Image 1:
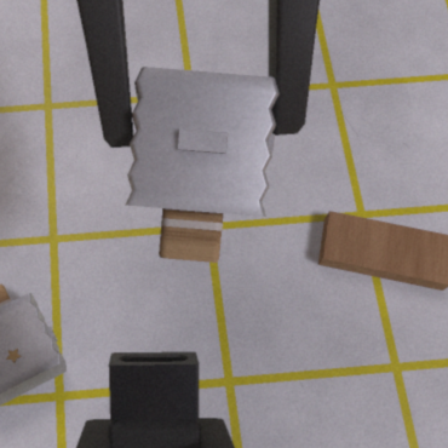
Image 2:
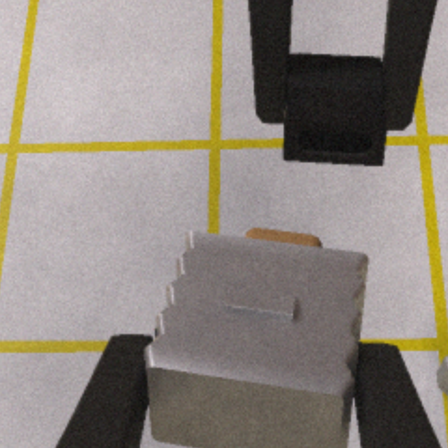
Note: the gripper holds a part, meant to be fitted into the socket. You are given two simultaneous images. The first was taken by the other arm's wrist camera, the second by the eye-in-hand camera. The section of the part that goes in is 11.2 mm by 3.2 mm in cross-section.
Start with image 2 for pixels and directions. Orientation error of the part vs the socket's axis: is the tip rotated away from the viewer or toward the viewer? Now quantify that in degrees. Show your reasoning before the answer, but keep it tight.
Tip at (284, 239)
30 mm back along its center line: (246, 402)
If it were straight, that would be at (271, 397)
The difference has a component of 7.9 px away from the viewer
At about 5.88 px/mm, that's 7.9 / 5.88 = 1.3 mm
Its tail end leans asin(1.3 / 30) = 2° that way, so its tip points toward the viewer
=> toward, 2 degrees
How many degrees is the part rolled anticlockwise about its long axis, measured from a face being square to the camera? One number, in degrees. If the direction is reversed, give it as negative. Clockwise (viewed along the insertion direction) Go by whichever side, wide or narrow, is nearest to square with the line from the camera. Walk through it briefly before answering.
Across its tip, its midline runs from (248, 234) to (320, 243)
Square to the camera, that would run from (248, 230) to (319, 247)
So it's rolled about 8° anticlockwise
=> 8
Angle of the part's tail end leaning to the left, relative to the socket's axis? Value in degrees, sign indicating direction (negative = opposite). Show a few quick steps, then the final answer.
Tip at (284, 239)
30 mm back along its center line: (246, 402)
If it were straight, that would be at (271, 397)
The difference has a component of 24.9 px to the left
At about 8.45 px/mm, that's 24.9 / 8.45 = 2.9 mm
Its tail end leans asin(2.9 / 30) = 6° that way, so its tip points to the right
=> 6
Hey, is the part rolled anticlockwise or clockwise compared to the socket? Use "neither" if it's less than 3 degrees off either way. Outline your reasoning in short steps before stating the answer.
Across its tip, its midline runs from (248, 234) to (320, 243)
Matched to the socket, that would run from (248, 234) to (320, 243)
So it's rolled about 0°
=> neither
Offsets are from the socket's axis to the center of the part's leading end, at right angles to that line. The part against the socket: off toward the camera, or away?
away
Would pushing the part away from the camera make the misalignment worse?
Yes
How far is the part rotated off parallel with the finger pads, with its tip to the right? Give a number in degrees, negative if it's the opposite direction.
9
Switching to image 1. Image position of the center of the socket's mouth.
(153, 358)
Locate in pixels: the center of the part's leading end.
(188, 259)
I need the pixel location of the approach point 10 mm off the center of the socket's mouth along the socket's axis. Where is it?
(152, 303)
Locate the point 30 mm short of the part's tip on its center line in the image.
(203, 94)
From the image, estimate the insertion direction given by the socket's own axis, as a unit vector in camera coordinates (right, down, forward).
[0.02, 0.99, 0.15]
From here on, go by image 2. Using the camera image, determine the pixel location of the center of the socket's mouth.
(334, 143)
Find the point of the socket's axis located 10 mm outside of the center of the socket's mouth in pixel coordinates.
(333, 179)
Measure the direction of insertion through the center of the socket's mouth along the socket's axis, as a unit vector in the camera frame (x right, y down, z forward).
[0.11, -0.53, 0.84]
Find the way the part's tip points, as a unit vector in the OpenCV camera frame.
[0.20, -0.56, 0.80]
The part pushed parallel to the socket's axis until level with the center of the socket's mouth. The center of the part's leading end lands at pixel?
(289, 172)
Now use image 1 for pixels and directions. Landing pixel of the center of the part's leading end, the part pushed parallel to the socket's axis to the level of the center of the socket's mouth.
(189, 348)
